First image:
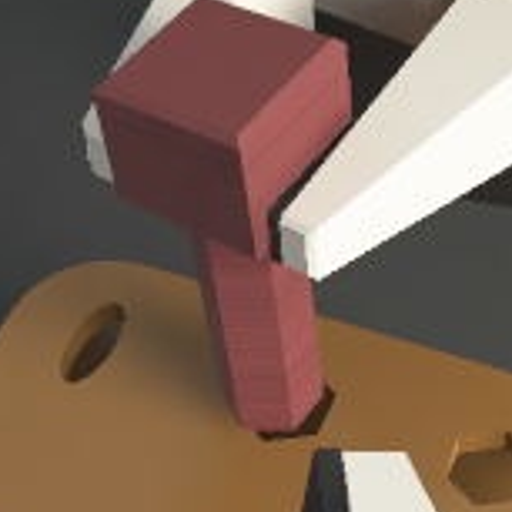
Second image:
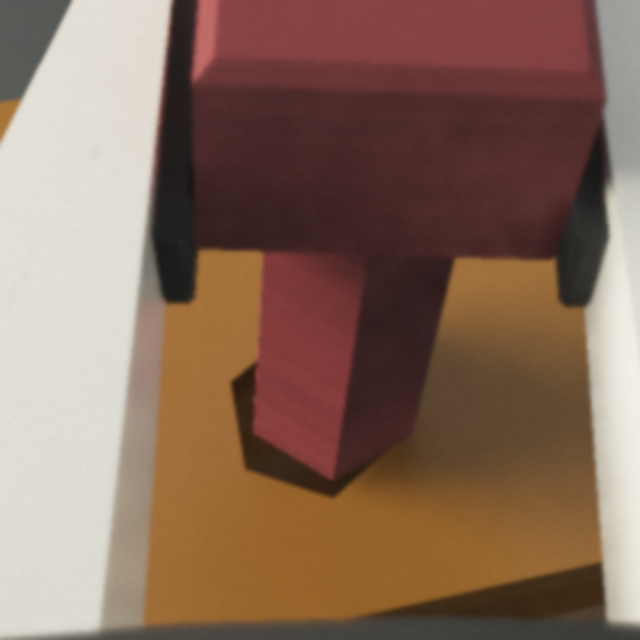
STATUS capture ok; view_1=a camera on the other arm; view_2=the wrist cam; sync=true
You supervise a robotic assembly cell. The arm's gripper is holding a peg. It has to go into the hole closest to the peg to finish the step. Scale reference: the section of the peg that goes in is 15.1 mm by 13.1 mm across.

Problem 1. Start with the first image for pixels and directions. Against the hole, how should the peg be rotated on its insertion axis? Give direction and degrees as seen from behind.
Anticlockwise 12°
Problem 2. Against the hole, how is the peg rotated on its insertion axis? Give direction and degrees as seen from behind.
Clockwise 12°
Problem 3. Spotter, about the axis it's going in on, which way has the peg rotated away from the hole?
Clockwise
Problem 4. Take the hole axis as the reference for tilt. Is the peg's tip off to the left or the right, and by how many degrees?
The right, 3°
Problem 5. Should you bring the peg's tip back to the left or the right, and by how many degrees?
The left, 3°
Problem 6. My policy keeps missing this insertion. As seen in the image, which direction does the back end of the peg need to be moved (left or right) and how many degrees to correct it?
Right, 3 degrees
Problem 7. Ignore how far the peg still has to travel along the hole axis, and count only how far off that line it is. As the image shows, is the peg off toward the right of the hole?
No
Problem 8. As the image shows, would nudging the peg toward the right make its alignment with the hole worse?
No
